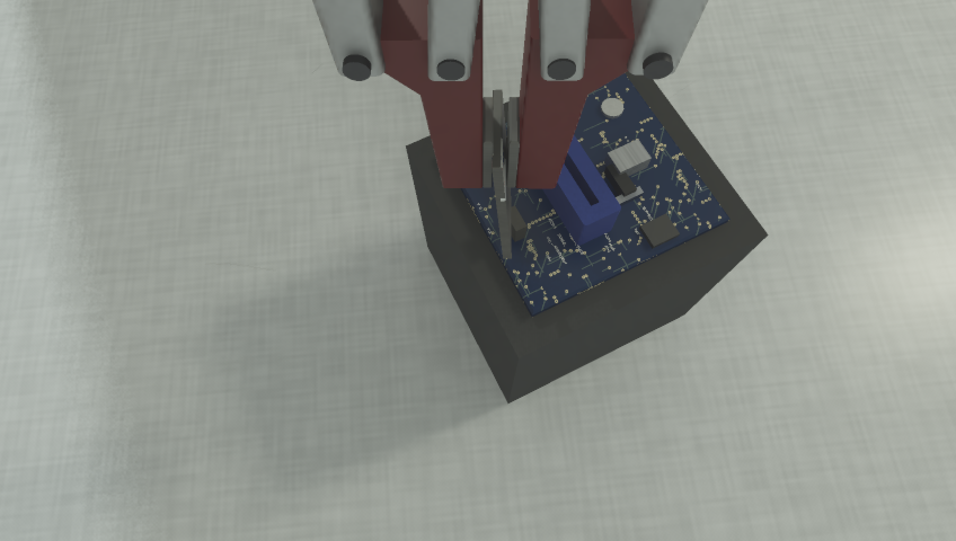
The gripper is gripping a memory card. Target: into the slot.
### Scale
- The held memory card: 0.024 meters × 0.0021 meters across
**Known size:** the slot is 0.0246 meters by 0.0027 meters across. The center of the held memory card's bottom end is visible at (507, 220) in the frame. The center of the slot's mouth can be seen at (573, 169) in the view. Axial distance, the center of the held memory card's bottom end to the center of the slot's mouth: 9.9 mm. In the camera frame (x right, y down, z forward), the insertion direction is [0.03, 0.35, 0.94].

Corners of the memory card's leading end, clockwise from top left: (503, 185), (510, 185), (511, 258), (503, 259)
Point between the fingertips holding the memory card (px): (499, 166)
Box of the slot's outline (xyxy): [547, 134, 599, 206]
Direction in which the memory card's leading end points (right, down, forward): [0.12, 0.55, 0.83]
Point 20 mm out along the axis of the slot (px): (583, 128)
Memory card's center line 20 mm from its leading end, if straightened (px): (510, 181)
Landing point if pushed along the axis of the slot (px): (505, 236)
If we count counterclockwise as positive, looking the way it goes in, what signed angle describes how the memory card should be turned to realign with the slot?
27°
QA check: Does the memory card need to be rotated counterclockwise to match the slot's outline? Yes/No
Yes
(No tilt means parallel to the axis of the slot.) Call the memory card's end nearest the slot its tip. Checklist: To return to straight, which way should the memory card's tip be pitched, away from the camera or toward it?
The tip should be pitched 12° away from the camera.
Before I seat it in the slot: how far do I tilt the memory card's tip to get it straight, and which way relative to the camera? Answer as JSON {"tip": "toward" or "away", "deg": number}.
{"tip": "away", "deg": 12}
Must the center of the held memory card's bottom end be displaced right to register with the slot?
Yes
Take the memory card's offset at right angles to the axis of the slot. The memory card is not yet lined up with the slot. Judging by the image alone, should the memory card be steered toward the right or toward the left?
Toward the right
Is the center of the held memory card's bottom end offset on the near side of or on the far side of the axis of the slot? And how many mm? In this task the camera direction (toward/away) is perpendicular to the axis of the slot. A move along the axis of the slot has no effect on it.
24 mm to the near side
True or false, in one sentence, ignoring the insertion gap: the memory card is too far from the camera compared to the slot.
False, it is not too far from the camera.
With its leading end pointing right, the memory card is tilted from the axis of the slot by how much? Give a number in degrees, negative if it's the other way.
8
